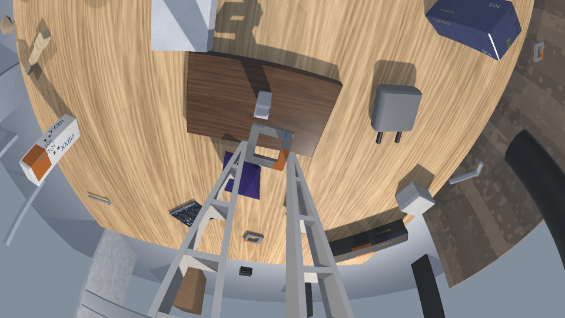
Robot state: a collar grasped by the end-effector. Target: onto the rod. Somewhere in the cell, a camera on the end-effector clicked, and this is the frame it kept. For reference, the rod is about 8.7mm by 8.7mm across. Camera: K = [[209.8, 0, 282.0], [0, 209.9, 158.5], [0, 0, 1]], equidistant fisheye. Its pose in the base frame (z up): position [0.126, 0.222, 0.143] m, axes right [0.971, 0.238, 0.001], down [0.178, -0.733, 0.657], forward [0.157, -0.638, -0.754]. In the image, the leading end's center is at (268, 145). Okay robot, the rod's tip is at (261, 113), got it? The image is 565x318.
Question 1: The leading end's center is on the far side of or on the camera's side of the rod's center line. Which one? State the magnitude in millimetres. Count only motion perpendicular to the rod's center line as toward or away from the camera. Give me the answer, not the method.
12.6 mm to the far side
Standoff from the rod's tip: 14.2 mm
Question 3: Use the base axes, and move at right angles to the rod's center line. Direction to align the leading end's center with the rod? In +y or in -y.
+y
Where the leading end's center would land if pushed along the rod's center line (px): (270, 131)
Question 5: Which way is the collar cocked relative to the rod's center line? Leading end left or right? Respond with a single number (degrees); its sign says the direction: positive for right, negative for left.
3.4
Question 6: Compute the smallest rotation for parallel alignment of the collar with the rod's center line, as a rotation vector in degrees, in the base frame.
[16, 5, 0]
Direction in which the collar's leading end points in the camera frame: [0.02, -0.42, 0.91]
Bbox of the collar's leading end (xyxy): [244, 120, 294, 168]
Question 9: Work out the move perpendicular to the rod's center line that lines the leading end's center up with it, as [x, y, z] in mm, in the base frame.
[-7.6, 12.0, 0.0]
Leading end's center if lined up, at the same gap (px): (259, 125)
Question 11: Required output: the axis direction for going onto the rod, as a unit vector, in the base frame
[0.00, 0.00, -1.00]
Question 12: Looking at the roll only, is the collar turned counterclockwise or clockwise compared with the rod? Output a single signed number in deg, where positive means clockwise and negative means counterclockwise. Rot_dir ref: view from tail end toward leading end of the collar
1.5
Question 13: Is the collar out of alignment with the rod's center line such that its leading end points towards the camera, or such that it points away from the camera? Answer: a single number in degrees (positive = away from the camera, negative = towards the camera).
16.0
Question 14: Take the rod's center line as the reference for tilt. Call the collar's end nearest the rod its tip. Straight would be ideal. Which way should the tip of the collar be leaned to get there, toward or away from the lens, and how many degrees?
Toward the lens, 16.0°
